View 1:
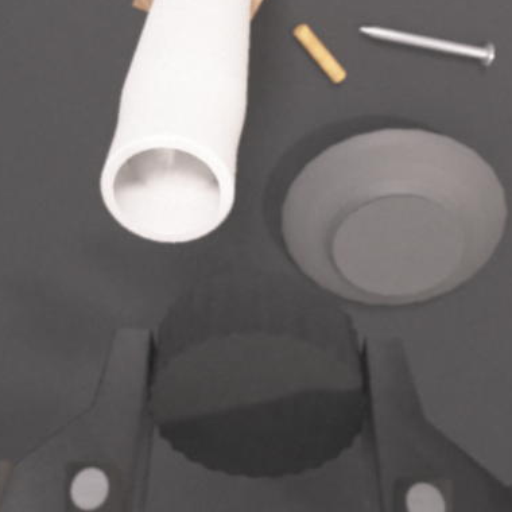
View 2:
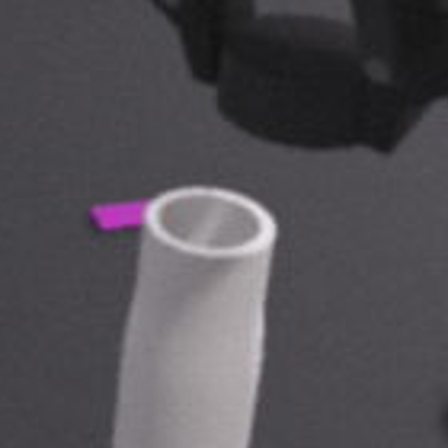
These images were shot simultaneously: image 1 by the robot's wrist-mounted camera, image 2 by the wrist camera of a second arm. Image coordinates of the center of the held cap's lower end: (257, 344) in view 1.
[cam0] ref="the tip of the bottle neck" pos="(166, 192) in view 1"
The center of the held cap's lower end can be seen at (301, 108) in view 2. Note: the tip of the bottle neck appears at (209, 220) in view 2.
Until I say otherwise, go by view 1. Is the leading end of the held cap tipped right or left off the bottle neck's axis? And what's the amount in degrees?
0°
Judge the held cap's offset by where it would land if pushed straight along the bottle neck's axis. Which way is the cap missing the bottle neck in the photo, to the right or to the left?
It's missing it to the right.
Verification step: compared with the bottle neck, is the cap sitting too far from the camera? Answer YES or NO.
YES
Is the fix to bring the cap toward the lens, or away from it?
Toward the lens, 1.6 mm.
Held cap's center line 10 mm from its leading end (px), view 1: (257, 398)
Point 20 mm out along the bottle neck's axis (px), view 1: (153, 263)
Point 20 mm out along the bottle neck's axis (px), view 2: (220, 134)
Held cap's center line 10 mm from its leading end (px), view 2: (309, 59)
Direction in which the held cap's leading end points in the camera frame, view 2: [-0.07, 0.85, 0.53]
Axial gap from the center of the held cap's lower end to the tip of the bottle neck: 33.7 mm
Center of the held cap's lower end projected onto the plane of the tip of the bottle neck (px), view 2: (276, 262)
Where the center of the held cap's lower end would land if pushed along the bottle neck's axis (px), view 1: (258, 208)
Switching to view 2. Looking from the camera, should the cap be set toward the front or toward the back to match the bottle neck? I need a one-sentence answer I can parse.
It should be set toward the back.
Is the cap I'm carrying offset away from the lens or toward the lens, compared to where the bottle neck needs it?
It's offset toward the lens.
